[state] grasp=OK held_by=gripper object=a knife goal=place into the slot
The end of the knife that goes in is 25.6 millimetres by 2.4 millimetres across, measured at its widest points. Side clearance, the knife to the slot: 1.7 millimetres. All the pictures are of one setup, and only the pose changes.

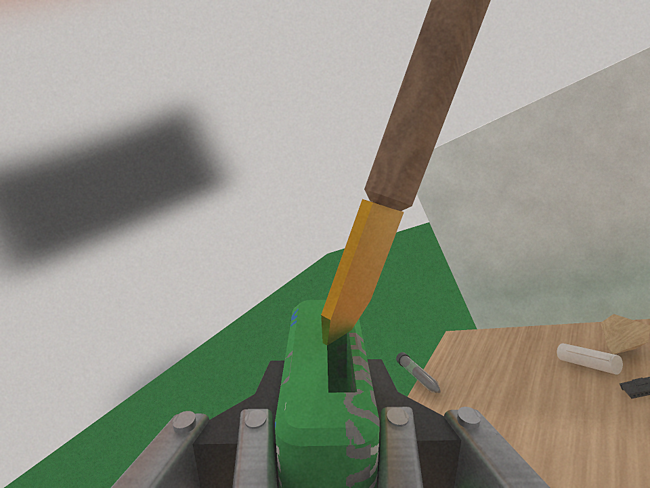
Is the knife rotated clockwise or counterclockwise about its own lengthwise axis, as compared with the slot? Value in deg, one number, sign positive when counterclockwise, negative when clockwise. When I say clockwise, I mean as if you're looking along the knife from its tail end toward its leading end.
-30
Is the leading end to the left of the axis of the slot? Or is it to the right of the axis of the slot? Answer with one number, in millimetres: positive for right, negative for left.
0
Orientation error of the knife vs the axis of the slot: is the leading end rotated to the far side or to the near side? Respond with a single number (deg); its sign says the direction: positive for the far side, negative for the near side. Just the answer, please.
-9
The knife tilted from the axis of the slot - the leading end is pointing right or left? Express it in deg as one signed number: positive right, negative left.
-19

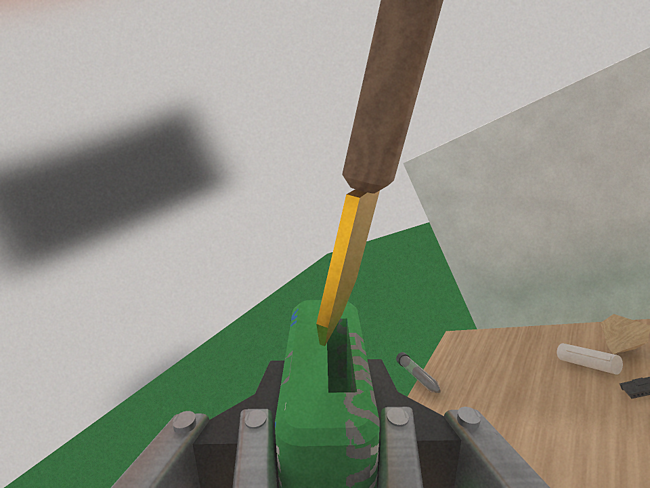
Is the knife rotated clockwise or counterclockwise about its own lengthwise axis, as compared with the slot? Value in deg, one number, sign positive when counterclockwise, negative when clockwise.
-18
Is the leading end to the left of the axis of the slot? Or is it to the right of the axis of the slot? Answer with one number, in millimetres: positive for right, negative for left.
-2
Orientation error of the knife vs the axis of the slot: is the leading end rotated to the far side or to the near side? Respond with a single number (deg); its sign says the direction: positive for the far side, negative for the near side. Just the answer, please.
+1
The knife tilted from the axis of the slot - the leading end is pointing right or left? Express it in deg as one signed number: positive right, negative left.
-13
